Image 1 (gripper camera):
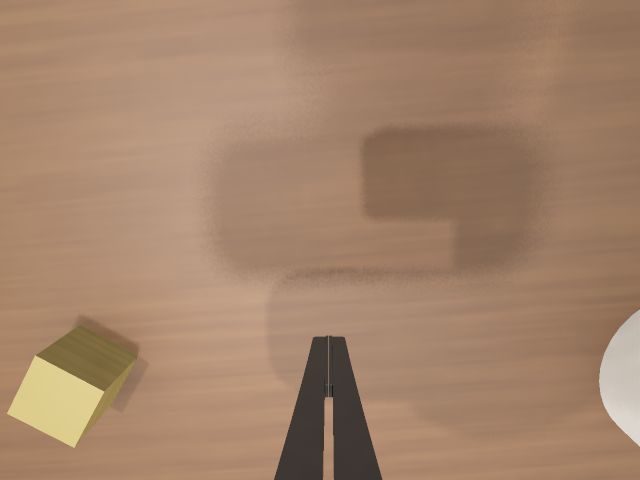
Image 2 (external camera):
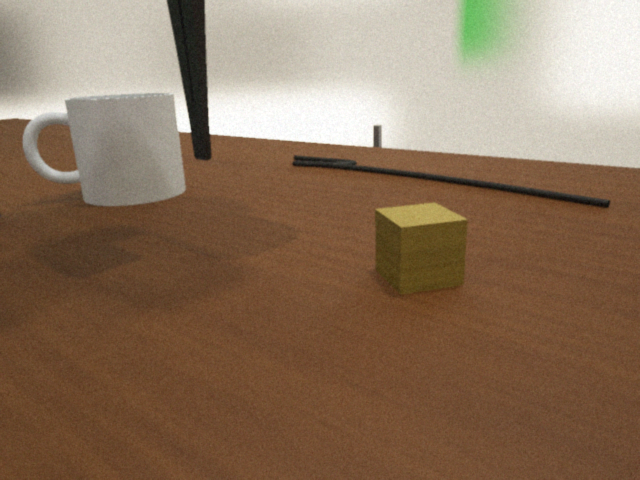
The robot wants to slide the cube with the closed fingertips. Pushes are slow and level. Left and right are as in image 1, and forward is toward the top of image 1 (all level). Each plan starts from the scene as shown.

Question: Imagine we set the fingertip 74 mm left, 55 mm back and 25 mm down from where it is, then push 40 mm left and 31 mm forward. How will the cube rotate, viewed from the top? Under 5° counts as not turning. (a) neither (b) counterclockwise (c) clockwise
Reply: b

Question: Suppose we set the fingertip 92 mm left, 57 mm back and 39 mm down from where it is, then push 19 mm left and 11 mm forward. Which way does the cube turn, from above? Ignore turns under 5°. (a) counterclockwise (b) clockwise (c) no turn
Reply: c

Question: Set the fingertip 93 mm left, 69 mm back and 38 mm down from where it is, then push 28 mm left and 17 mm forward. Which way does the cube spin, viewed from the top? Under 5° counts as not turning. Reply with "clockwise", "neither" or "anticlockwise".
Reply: clockwise
